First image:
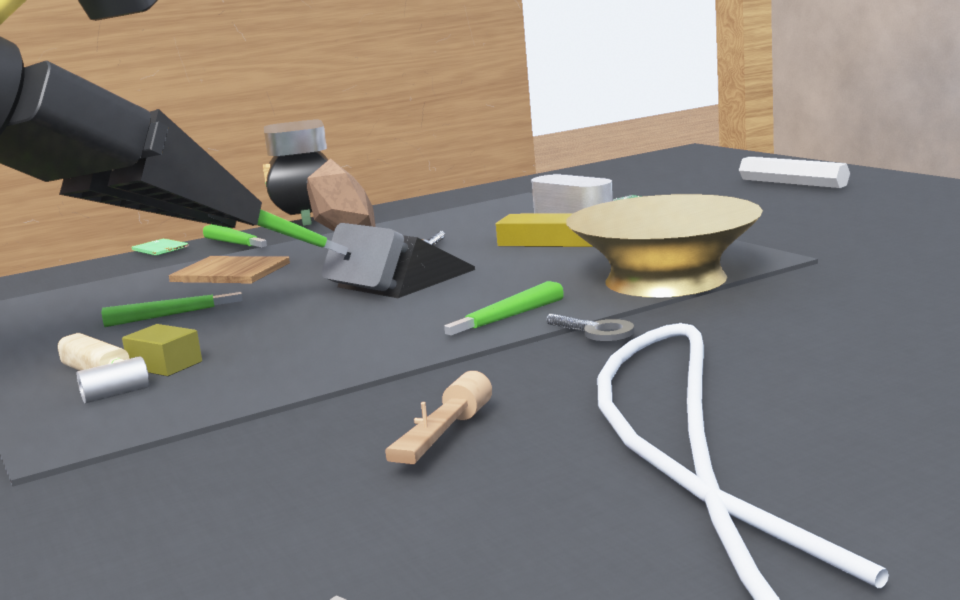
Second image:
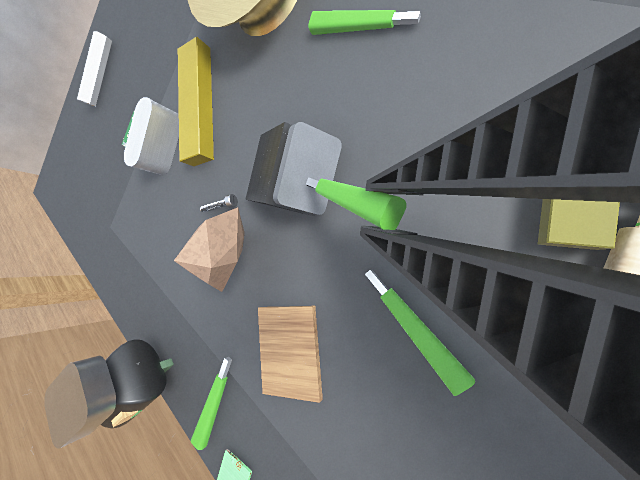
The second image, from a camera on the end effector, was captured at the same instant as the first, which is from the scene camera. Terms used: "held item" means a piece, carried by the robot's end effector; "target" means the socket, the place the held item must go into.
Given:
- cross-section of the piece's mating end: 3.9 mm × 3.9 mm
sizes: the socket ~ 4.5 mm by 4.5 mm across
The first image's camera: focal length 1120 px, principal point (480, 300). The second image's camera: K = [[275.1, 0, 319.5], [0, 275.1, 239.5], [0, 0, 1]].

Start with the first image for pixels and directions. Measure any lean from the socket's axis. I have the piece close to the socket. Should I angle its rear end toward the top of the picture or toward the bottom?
Top
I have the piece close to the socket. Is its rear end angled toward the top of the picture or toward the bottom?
Bottom
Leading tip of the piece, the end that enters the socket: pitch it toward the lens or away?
Away
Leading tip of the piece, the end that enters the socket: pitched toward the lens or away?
Toward the lens
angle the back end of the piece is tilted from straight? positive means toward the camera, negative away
-9°
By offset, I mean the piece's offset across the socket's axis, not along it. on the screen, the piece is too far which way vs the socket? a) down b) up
b
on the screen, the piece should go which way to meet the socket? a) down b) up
a
